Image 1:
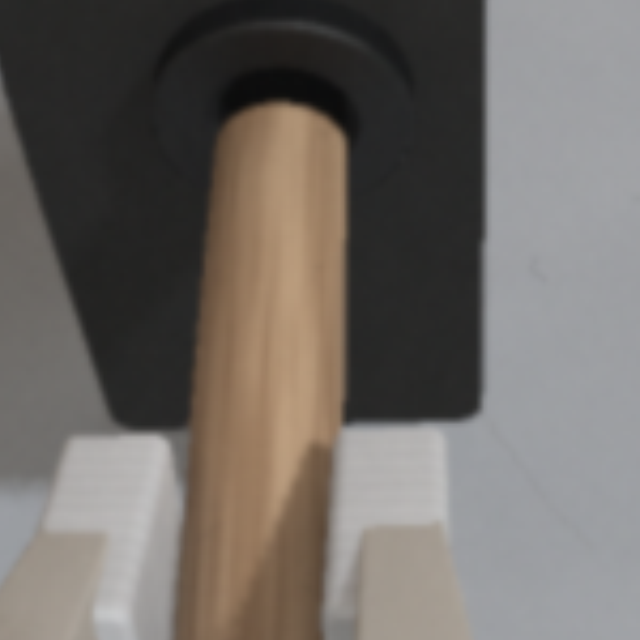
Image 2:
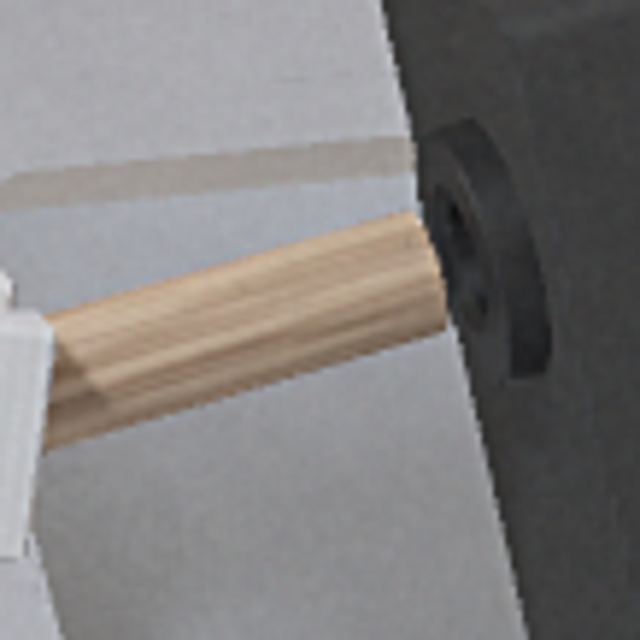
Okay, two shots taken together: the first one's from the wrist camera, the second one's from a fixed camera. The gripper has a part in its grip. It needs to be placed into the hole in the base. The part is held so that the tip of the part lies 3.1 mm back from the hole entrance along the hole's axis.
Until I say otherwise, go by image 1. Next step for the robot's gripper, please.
It's lined up and straight, so slide it straight in.
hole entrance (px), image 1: (281, 125)
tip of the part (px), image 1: (281, 151)
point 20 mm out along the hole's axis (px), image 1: (270, 314)
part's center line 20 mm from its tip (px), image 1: (270, 347)
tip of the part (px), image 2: (425, 270)
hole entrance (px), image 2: (459, 260)
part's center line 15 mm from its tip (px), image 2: (253, 321)
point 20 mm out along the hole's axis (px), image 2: (230, 327)
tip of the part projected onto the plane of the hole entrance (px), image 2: (460, 260)
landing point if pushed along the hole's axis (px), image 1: (282, 125)
